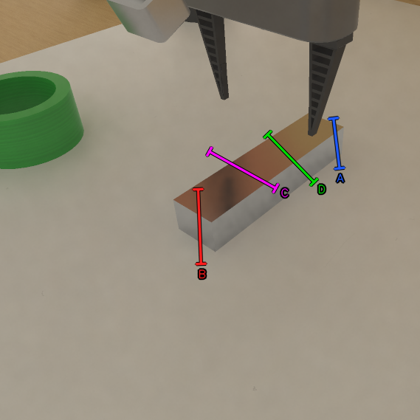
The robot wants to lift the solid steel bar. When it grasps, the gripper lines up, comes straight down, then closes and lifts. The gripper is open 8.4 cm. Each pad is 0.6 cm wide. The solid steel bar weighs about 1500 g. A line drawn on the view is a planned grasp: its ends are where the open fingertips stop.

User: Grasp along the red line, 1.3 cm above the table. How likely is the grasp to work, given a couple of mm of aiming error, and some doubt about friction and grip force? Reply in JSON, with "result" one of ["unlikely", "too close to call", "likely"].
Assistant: {"result": "unlikely"}
